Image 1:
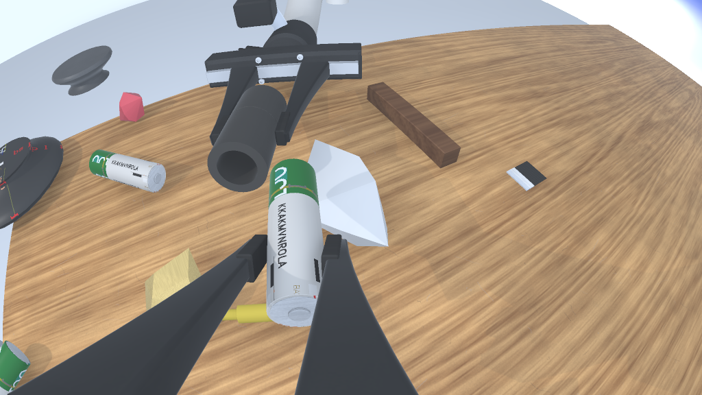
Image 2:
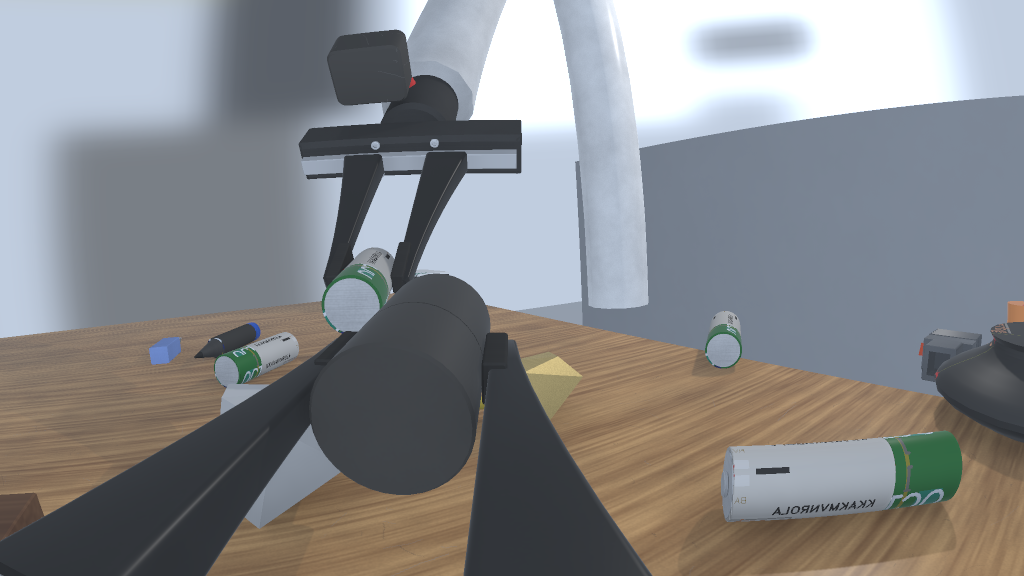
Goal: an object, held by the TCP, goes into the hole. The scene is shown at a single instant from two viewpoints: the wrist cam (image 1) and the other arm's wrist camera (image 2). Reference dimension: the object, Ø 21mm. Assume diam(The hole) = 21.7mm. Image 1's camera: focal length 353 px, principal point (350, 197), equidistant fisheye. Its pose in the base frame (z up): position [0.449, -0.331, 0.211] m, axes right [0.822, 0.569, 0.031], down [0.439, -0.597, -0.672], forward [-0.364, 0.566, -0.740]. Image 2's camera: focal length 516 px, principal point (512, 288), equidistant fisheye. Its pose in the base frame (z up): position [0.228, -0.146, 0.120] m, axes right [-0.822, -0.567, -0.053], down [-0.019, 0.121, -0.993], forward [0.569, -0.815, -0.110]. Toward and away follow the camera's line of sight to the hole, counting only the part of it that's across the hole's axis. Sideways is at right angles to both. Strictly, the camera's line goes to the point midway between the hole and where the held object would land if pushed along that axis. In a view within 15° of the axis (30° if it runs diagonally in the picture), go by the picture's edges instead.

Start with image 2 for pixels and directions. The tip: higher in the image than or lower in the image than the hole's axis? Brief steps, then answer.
Tip at (351, 306), hole at (438, 325)
Gap along the axis ≈ 11.7 mm
Pushed straight in, it lands at (340, 315)
Its miss has a component of 9.0 px toward the top of the picture
Scale that way ≈ 3.15 px/mm
Offset = 9.0 / 3.15 = 2.9 mm
Answer: Higher
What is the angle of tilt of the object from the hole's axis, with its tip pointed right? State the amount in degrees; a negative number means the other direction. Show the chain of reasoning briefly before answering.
Tip at (351, 306)
50 mm back along its center line: (369, 277)
If it were straight, that would be at (386, 277)
The difference has a component of 16.5 px left
At about 2.25 px/mm, that's 16.5 / 2.25 = 7.3 mm
Its tail end leans asin(7.3 / 50) = 8° that way, so its tip points right
Answer: 8
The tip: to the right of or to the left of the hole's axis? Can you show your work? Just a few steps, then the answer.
Tip at (351, 306), hole at (438, 325)
Gap along the axis ≈ 11.7 mm
Pushed straight in, it lands at (340, 315)
Its miss has a component of 96.9 px left
Scale that way ≈ 3.14 px/mm
Offset = 96.9 / 3.14 = 30.9 mm
Answer: Left
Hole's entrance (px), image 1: (236, 168)
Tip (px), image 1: (292, 176)
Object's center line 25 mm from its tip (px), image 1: (294, 215)
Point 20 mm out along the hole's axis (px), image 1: (226, 194)
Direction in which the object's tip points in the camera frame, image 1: [-0.14, -0.66, 0.74]
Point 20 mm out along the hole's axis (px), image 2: (446, 308)
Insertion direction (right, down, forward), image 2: [0.00, 0.21, -0.98]
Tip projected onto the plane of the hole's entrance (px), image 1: (296, 161)
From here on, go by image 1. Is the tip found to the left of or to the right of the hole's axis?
Right
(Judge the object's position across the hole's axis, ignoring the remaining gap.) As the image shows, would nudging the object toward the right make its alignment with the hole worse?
Yes
